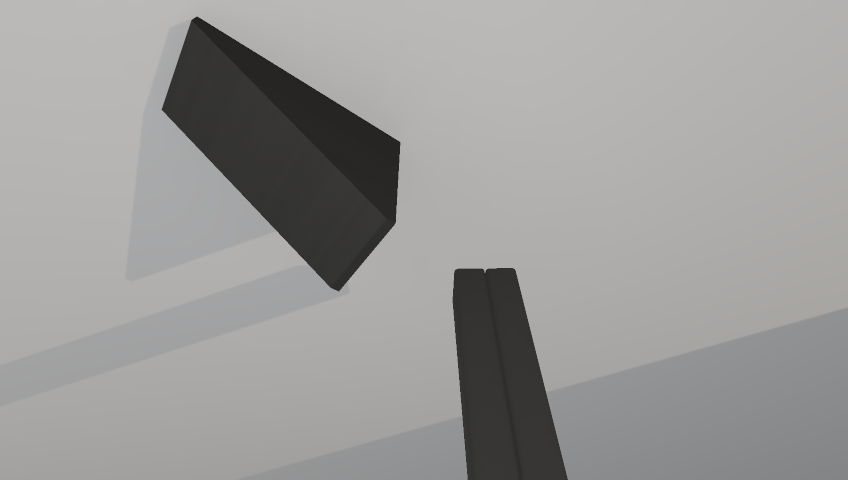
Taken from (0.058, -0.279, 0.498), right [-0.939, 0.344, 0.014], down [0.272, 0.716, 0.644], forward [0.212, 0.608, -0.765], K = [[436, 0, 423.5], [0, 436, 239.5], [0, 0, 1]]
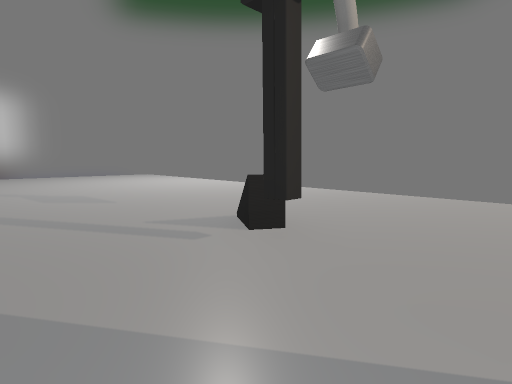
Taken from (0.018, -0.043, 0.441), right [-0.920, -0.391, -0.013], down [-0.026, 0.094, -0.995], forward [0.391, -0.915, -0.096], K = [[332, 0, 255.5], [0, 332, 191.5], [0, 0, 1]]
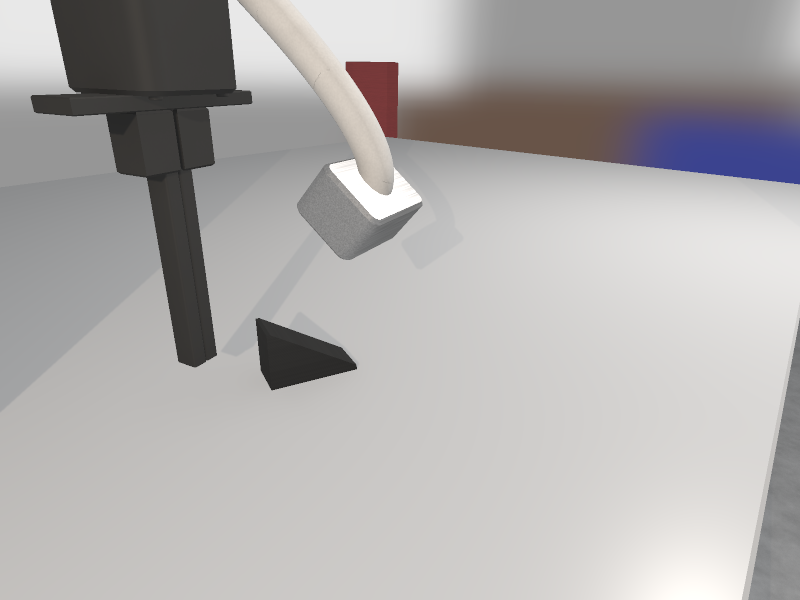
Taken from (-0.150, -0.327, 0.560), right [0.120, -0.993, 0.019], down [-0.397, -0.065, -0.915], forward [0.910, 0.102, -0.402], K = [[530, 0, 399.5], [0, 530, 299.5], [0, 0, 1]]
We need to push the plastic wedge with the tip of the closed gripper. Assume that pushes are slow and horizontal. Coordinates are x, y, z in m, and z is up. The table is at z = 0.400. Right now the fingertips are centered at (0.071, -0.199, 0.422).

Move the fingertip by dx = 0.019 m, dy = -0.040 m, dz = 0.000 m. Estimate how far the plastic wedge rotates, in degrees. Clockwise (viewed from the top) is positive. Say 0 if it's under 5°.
-23

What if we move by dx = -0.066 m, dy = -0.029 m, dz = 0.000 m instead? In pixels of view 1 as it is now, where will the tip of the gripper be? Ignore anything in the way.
(795, 89)
